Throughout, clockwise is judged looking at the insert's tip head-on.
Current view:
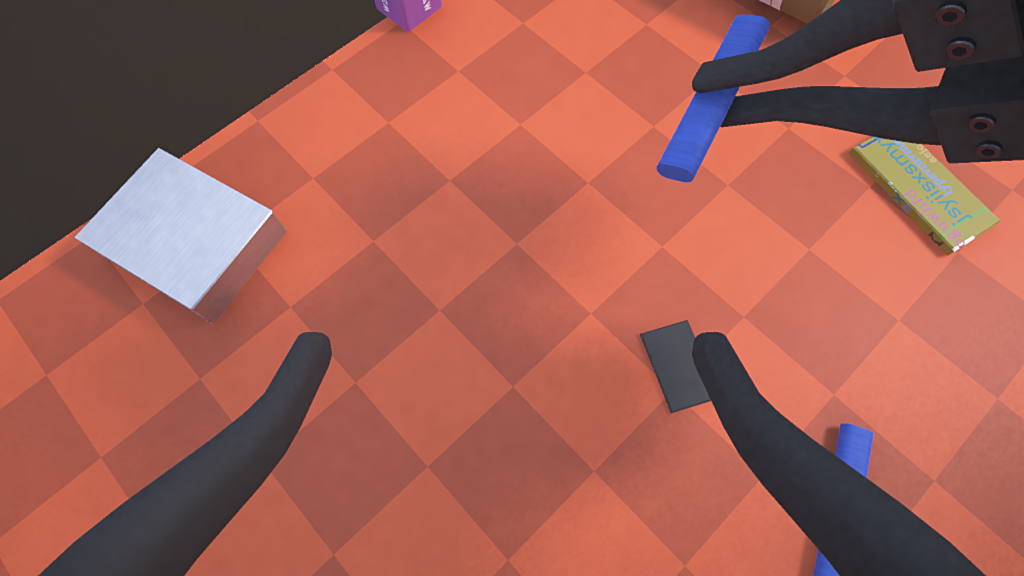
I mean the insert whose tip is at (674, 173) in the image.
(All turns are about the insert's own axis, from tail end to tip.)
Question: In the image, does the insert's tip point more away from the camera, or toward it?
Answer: Toward
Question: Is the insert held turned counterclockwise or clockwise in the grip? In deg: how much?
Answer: 24° clockwise
